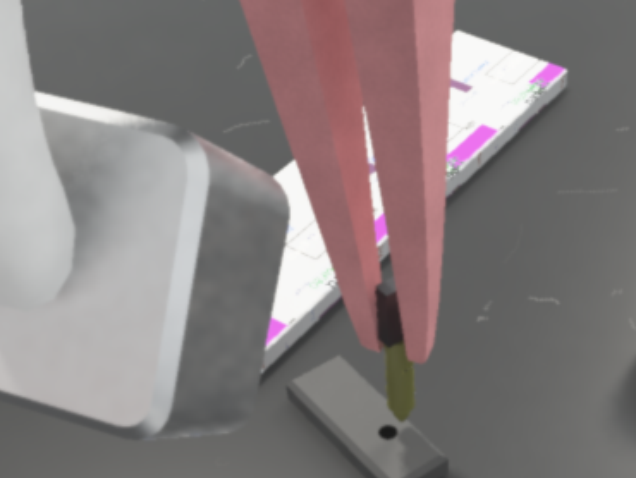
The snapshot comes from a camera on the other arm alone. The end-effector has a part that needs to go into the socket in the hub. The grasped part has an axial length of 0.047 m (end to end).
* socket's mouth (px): (388, 432)
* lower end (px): (401, 419)
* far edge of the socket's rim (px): (387, 425)
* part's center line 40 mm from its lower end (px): (396, 305)
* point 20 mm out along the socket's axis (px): (384, 380)
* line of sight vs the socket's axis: 41.9 degrees
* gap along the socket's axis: 4 mm
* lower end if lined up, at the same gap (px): (387, 423)
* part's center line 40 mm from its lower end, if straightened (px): (396, 305)
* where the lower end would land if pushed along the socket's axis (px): (402, 428)
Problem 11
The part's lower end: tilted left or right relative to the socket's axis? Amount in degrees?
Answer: 0.0 degrees
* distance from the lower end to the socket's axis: 4 mm
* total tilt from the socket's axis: 0.0 degrees
